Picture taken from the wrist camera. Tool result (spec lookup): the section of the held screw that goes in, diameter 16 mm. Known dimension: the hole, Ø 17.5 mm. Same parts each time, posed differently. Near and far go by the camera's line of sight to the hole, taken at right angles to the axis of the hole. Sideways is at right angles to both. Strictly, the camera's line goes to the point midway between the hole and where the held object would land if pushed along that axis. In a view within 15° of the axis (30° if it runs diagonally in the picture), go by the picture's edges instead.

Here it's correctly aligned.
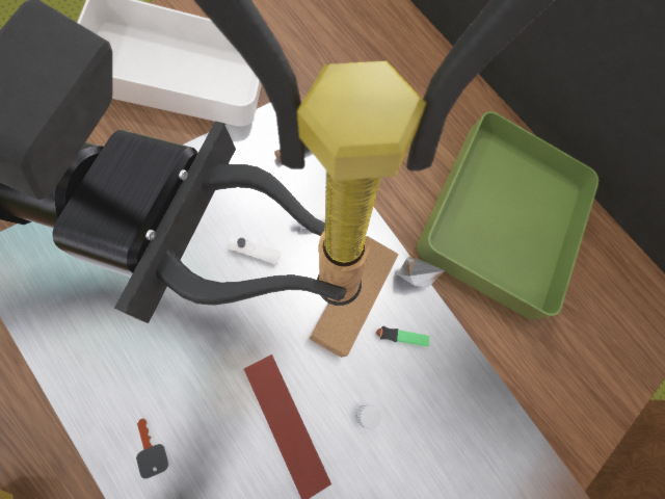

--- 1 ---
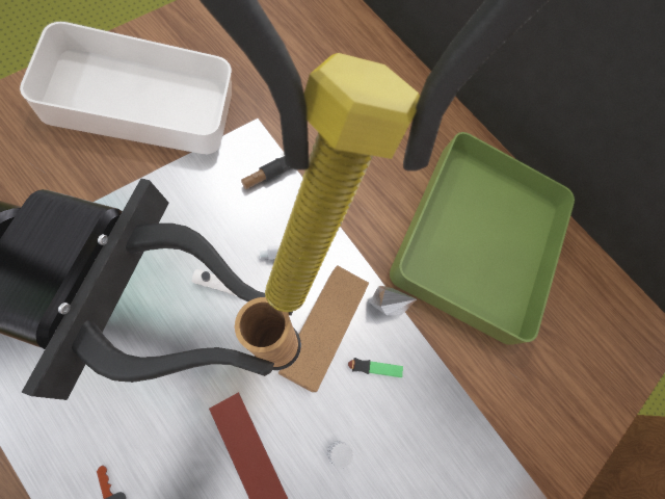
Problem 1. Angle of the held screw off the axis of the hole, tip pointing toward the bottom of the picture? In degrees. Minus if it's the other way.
+20

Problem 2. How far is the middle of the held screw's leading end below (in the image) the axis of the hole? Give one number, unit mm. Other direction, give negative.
-10

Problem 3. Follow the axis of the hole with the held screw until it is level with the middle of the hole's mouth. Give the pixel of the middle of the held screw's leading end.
(286, 300)

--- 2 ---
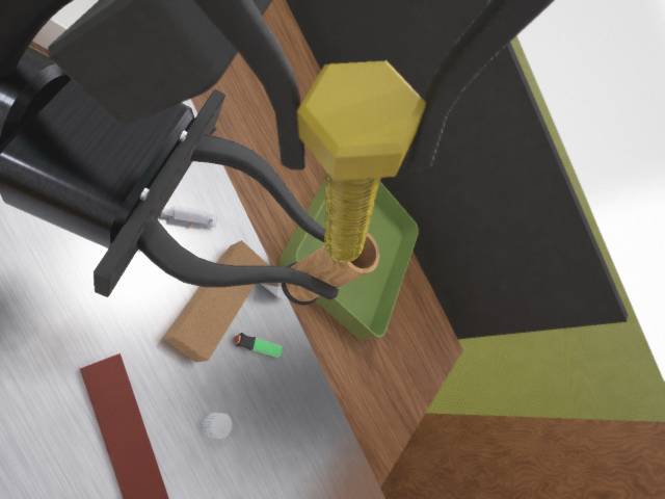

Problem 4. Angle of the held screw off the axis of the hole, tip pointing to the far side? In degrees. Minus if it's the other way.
+27

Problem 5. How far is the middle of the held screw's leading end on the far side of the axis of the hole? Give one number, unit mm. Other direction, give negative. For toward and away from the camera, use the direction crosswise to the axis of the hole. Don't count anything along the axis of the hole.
-14

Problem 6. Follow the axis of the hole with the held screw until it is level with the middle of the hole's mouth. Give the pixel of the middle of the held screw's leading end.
(333, 251)

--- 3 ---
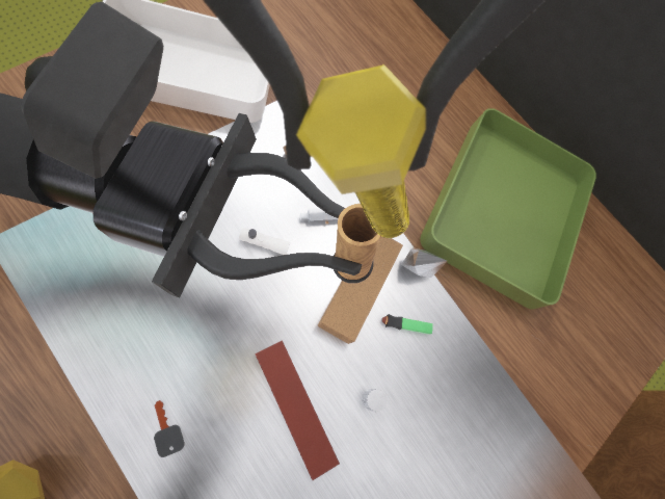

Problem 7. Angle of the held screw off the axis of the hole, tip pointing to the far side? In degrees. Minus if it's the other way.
+13

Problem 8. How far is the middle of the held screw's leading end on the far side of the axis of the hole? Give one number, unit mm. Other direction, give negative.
-3

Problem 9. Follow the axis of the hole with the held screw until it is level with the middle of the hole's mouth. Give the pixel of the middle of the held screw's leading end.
(384, 237)

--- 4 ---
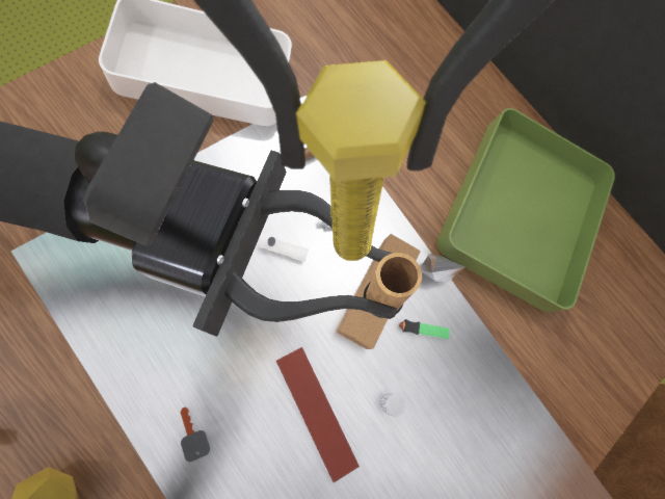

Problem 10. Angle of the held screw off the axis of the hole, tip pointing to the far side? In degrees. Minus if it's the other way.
-2

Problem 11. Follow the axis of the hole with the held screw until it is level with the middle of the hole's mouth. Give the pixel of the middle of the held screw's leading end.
(349, 261)

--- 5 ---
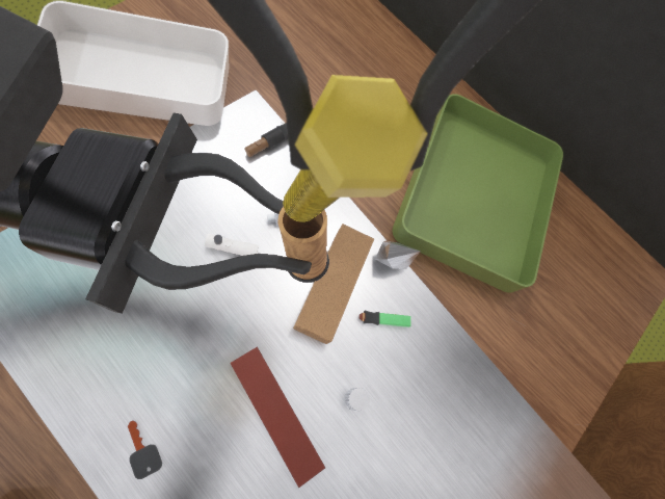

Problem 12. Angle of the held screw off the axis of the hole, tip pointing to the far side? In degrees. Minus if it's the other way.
+17

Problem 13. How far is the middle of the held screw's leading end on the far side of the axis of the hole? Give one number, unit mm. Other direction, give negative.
+3

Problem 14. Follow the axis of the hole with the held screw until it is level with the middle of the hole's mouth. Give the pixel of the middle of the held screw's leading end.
(302, 212)

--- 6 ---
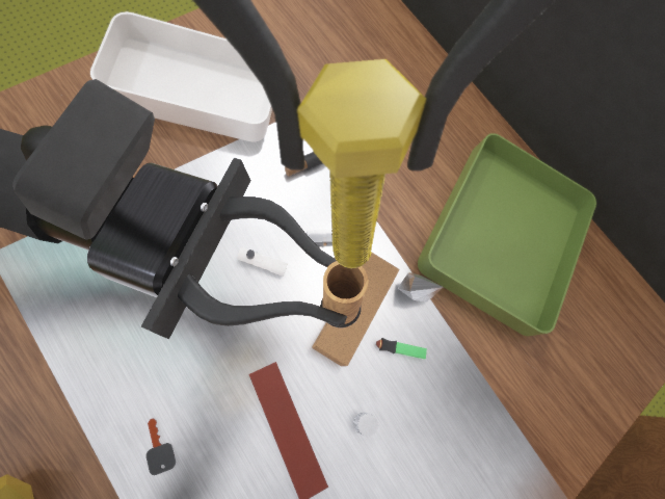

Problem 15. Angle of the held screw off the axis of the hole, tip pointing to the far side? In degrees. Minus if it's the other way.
-2

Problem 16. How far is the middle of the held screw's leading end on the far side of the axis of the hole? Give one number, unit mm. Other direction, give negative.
+4

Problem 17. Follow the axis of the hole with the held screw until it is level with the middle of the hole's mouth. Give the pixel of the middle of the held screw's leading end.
(347, 272)

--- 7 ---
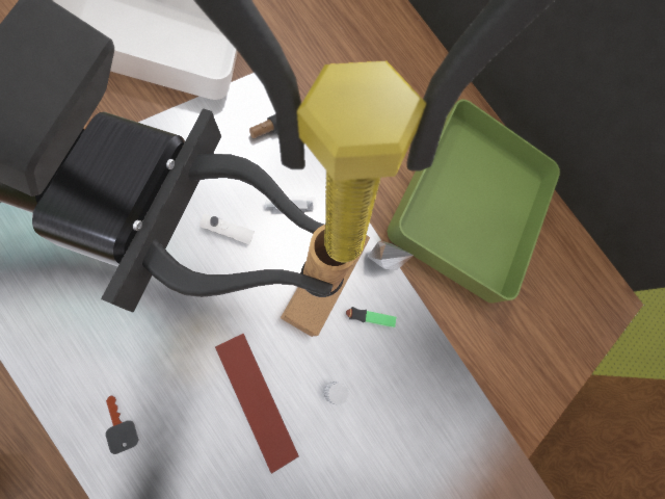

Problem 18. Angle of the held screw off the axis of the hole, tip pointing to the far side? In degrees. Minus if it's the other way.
-1

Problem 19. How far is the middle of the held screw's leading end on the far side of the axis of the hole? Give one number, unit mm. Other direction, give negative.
0

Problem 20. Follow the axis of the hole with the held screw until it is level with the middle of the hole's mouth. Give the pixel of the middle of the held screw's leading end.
(341, 250)
